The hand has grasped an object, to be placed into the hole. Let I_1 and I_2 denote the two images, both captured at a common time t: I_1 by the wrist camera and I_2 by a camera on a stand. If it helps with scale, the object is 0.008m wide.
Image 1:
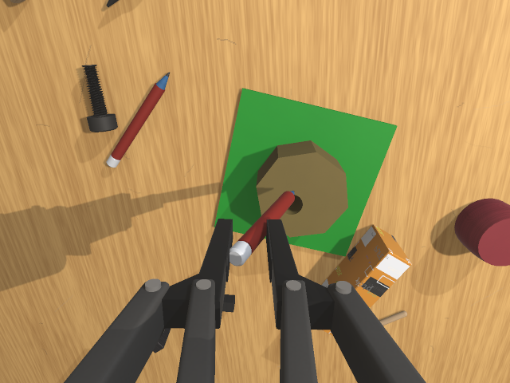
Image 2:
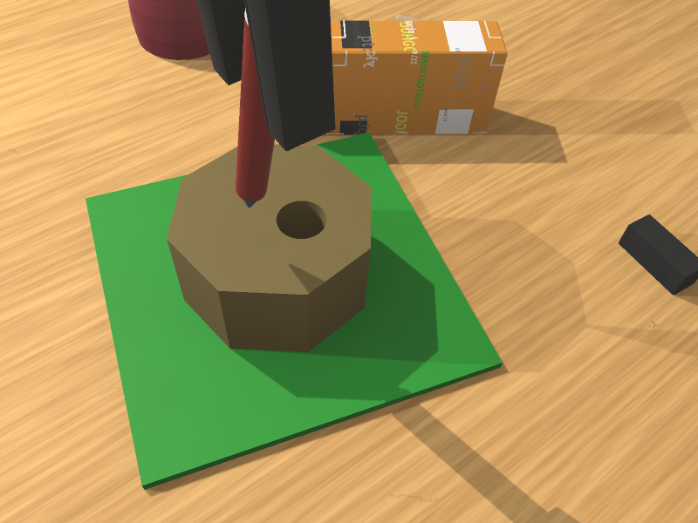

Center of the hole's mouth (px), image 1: (291, 204)
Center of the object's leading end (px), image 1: (293, 191)
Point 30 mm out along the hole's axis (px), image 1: (294, 225)
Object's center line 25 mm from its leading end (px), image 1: (281, 205)
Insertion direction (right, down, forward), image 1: [0.05, -0.38, 0.92]
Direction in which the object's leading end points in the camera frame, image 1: [0.38, -0.31, 0.87]
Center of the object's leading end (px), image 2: (249, 206)
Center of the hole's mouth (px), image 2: (301, 219)
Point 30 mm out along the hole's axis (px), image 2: (299, 145)
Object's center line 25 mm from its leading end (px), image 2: (253, 164)
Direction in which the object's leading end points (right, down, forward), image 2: [-0.18, 0.32, 0.93]
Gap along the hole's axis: 15.6 mm
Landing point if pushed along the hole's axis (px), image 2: (253, 242)
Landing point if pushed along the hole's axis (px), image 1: (292, 182)

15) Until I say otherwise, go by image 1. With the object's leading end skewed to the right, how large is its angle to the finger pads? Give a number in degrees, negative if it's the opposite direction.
23

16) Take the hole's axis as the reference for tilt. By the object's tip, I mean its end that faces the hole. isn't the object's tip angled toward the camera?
no

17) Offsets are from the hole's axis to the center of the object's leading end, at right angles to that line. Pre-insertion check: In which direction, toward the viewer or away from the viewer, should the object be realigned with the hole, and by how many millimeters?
Away from the viewer, 16.3 mm

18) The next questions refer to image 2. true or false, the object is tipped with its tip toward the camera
false

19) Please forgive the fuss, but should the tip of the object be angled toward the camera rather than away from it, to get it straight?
Yes

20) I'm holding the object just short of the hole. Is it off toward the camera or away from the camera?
It's off toward the camera.

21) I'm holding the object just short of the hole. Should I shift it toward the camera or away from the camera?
I should shift it away from the camera.
